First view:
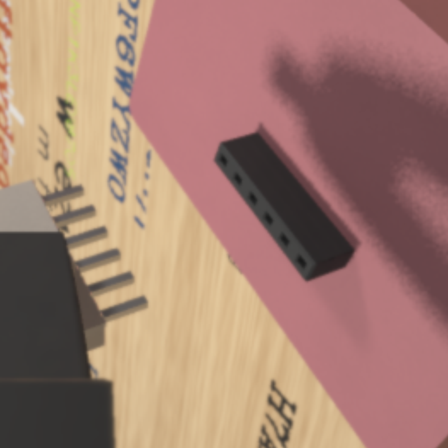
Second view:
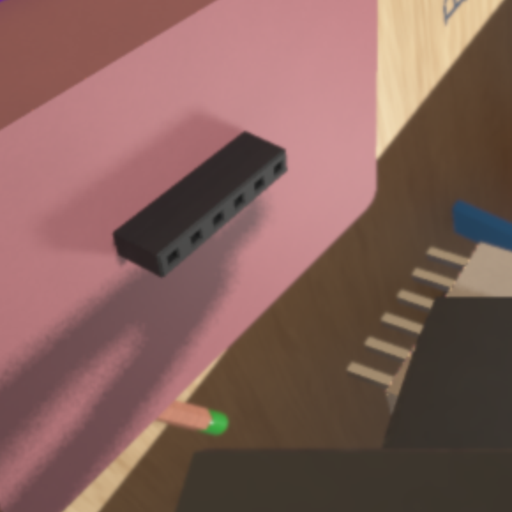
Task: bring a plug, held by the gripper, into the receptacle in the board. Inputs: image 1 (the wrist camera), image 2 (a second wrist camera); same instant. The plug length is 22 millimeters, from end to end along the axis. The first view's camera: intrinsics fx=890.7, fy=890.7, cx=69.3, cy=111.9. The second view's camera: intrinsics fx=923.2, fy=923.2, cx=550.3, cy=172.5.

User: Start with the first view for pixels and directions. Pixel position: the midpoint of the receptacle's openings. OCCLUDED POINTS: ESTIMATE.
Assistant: (259, 209)
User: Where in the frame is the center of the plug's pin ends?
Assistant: (112, 242)
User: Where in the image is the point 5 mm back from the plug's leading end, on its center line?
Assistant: (85, 251)
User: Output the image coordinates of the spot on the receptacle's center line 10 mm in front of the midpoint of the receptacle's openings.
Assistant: (214, 224)
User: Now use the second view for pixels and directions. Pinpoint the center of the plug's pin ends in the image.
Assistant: (391, 307)
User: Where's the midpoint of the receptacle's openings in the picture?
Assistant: (229, 210)
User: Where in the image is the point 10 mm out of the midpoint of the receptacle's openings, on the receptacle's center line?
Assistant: (278, 234)
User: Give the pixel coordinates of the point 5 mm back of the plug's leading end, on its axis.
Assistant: (419, 317)
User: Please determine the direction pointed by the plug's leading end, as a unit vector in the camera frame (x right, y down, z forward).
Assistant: [-0.93, -0.26, 0.28]
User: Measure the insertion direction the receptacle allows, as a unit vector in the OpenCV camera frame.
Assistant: [-0.89, -0.38, 0.25]
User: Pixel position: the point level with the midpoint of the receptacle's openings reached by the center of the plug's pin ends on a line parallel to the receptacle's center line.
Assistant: (232, 229)
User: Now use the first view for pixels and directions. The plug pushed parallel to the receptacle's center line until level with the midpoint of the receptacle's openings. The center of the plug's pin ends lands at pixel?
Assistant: (266, 193)
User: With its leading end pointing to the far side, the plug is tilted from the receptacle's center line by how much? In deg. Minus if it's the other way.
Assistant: -7.4
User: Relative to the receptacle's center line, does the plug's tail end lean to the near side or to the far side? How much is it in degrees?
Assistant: Far side, 7.4°
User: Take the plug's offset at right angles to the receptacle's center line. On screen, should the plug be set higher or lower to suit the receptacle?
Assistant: lower
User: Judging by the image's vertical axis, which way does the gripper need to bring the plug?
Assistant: Down
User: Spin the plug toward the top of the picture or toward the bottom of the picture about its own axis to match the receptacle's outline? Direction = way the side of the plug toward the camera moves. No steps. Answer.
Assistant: Down
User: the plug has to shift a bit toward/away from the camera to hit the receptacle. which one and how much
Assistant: away, 4 mm
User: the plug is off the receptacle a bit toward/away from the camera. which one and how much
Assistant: toward, 4 mm
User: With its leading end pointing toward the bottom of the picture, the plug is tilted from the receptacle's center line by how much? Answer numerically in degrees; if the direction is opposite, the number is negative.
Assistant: -0.3
